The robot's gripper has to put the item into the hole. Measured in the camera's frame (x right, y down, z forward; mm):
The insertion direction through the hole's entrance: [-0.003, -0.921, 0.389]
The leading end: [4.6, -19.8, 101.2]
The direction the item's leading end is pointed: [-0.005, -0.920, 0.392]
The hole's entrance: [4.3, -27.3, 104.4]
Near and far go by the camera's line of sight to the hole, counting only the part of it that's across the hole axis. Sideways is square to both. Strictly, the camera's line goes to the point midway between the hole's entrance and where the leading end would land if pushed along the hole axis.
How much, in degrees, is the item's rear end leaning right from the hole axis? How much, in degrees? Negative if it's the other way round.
0

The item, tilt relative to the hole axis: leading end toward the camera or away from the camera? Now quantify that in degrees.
0°

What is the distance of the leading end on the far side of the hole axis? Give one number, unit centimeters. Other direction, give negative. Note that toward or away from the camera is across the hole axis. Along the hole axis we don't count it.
0.00
